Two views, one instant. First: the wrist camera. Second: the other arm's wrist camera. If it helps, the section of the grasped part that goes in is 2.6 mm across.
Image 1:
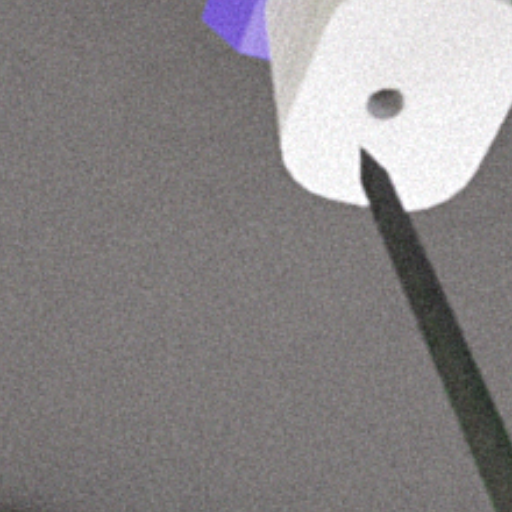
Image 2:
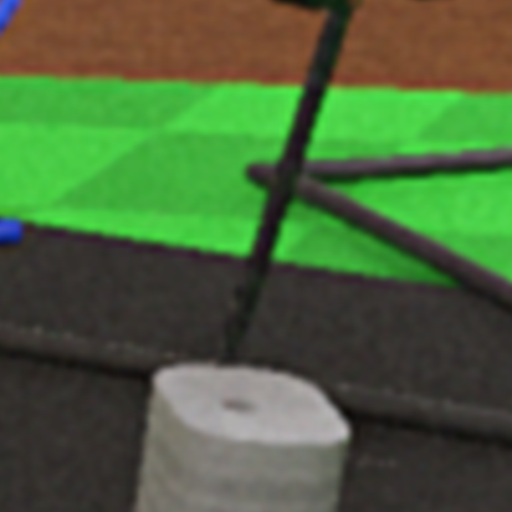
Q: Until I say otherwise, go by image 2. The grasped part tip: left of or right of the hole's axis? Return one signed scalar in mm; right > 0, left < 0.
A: -2.1

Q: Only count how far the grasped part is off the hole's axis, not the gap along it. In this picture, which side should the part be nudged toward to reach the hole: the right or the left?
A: It should be nudged toward the right.

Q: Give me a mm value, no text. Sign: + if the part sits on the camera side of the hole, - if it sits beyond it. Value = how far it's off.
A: 2.1

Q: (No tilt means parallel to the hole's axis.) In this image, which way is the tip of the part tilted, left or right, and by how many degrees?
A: Left, 9 degrees

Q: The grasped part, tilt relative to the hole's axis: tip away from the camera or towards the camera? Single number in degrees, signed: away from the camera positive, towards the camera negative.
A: -2

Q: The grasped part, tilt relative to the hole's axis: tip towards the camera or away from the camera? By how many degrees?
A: 2 deg towards
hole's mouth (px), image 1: [386, 106]
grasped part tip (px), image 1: [360, 146]
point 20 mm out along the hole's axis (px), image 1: [432, 268]
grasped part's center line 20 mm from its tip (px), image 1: [443, 336]
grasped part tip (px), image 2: [225, 363]
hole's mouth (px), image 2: [239, 405]
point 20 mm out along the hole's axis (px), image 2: [268, 219]
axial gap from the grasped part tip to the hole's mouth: 4.9 mm
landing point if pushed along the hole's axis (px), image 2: [218, 408]
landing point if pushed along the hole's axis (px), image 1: [352, 112]
